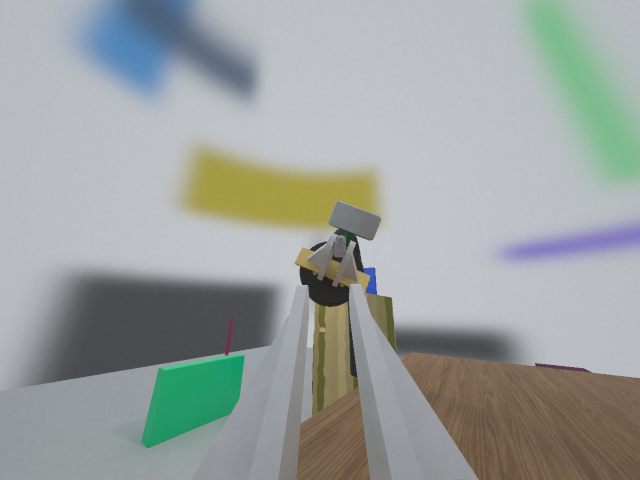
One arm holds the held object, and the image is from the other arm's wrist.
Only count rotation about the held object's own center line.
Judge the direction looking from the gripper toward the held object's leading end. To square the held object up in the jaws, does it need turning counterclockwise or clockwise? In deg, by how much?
19° counterclockwise
